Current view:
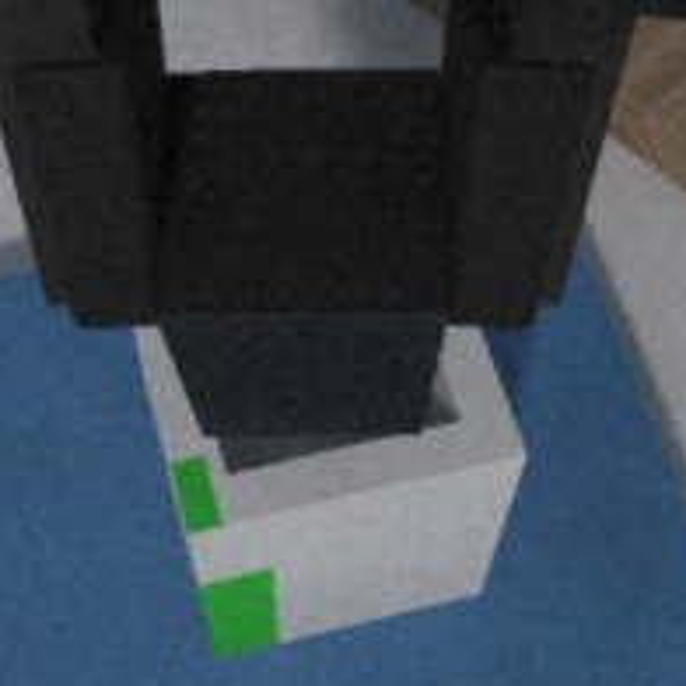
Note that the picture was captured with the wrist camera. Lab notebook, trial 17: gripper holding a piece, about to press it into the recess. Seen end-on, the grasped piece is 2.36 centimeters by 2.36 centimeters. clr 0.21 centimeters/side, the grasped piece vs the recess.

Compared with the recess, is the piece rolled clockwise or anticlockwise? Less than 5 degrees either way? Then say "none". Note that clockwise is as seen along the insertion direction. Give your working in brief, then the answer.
Across its tip, its midline runs from (204, 337) to (418, 335)
Matched to the recess, that would run from (208, 363) to (414, 310)
So it's rolled about 15° clockwise
=> Clockwise

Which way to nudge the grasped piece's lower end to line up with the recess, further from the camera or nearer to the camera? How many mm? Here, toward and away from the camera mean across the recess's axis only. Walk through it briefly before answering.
Tip at (311, 335), recess at (314, 347)
Gap along the axis ≈ 9.0 mm
Pushed straight in, it lands at (311, 375)
Its miss has a component of 28.1 px nearer to the camera
Scale that way ≈ 7.19 px/mm
Offset = 28.1 / 7.19 = 3.9 mm
=> 3.9 mm further

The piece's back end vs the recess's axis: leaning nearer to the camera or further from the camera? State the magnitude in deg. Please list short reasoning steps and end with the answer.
If it were straight, the piece would be seen about 32° from end-on
It's seen about 19° from end-on
Its back end leans 32 - 19 = 13° nearer to the camera, so its tip points further from the camera
=> 13 degrees nearer

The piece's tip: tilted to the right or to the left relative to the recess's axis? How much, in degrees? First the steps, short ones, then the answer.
Tip at (311, 335)
30 mm back along its center line: (304, 228)
If it were straight, that would be at (310, 167)
The difference has a component of 6.6 px to the left
At about 11.15 px/mm, that's 6.6 / 11.15 = 0.6 mm
Its back end leans asin(0.6 / 30) = 1° that way, so its tip points to the right
=> 1 degree right

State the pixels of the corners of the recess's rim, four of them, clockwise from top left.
(173, 282), (393, 233), (462, 421), (227, 475)

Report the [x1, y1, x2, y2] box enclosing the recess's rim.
[173, 233, 462, 475]

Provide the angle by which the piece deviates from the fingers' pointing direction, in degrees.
18

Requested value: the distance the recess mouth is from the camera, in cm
15.9 cm

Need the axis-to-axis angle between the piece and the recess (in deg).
13
